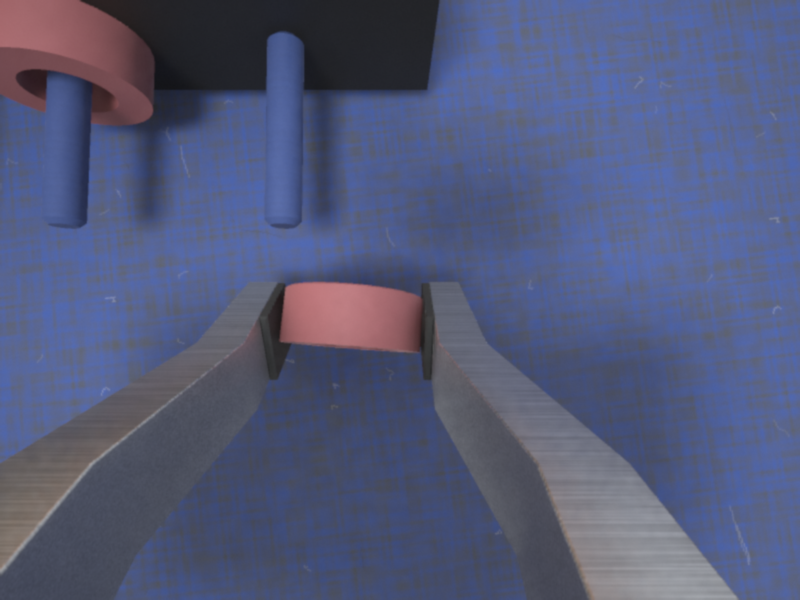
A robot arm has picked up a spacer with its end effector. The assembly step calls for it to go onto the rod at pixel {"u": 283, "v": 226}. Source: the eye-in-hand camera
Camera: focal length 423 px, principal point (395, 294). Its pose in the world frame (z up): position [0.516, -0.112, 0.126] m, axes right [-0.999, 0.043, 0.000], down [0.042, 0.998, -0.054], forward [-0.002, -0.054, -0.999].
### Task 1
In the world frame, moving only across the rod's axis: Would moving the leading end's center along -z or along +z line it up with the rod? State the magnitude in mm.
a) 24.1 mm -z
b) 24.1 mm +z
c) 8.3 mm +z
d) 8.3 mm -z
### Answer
c
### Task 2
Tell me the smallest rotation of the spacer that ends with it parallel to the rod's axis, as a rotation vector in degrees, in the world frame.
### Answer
[-6, 0, 4]
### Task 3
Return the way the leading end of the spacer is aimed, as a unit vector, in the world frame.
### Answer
[-0.12, -0.99, -0.10]
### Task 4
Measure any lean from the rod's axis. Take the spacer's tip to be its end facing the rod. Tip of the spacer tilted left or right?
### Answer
Right
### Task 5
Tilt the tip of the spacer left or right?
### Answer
Left
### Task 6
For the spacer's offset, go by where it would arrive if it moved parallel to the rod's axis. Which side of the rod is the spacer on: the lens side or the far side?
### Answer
the far side
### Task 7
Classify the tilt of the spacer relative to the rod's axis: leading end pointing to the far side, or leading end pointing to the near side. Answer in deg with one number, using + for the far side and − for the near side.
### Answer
+4.8
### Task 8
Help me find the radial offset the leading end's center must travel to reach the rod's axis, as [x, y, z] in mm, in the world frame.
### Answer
[16.2, -0.7, 8.3]
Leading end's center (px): (355, 295)
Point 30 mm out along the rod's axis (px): (281, 354)
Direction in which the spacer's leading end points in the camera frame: [0.08, -0.99, 0.15]
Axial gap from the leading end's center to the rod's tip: 15.8 mm
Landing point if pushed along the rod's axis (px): (355, 233)
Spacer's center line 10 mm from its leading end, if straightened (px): (355, 335)
